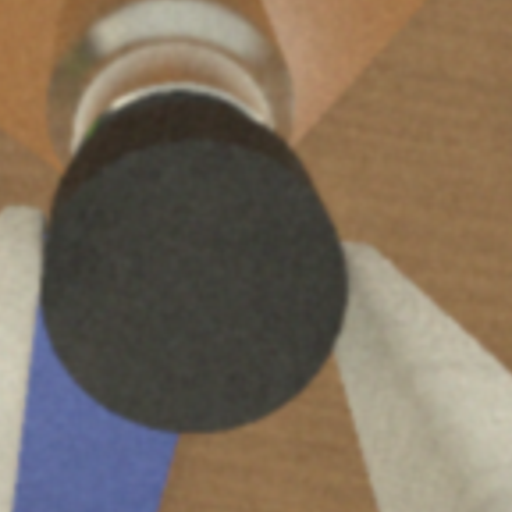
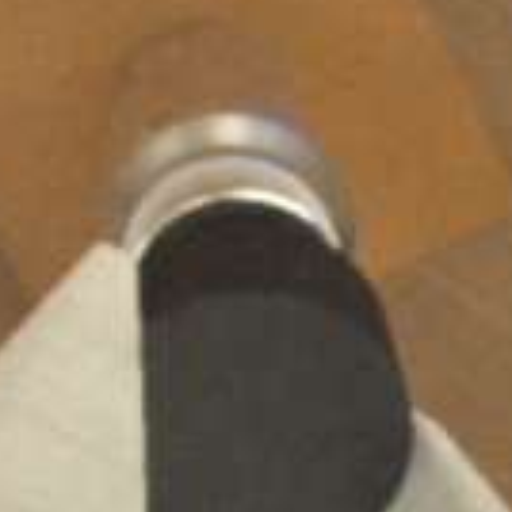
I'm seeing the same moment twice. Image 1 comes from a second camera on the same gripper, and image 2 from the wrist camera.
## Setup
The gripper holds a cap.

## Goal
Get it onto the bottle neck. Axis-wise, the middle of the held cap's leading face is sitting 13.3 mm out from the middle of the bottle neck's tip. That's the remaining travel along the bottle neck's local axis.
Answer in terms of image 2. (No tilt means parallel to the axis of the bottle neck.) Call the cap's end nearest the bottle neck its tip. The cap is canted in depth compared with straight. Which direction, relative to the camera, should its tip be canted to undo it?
Away from the camera
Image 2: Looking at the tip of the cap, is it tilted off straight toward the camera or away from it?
Toward
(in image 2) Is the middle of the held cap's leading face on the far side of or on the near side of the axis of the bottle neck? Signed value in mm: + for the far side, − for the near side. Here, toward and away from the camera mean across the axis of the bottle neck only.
0
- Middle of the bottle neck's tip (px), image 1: (178, 186)
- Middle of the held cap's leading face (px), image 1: (185, 232)
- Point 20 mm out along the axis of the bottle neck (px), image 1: (186, 264)
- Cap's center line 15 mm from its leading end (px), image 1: (192, 284)
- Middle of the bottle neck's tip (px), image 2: (238, 303)
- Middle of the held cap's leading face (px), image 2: (243, 352)
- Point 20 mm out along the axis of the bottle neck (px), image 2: (252, 375)
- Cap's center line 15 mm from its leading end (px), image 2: (247, 430)
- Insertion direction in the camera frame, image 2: [-0.03, -0.18, 0.98]
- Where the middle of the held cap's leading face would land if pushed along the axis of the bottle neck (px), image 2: (235, 306)
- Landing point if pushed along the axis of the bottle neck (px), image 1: (179, 183)
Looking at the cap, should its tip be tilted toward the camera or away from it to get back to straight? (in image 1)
toward
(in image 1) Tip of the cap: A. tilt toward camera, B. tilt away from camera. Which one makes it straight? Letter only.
A
